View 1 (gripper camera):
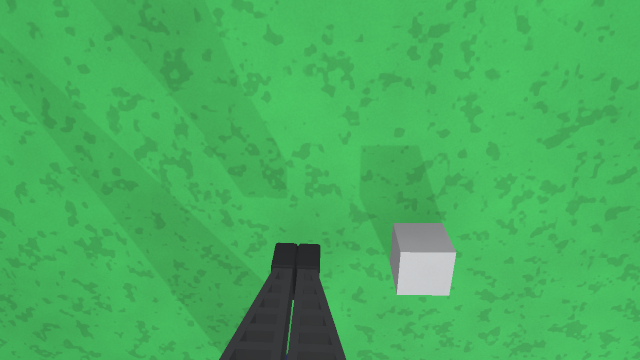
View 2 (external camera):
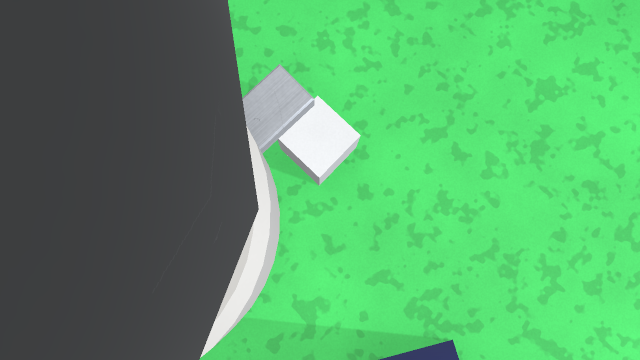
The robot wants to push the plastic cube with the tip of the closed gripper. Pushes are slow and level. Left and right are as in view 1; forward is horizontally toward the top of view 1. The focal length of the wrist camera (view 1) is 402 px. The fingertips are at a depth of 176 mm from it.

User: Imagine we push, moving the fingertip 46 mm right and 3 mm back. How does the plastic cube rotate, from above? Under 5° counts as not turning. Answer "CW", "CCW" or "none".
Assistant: none
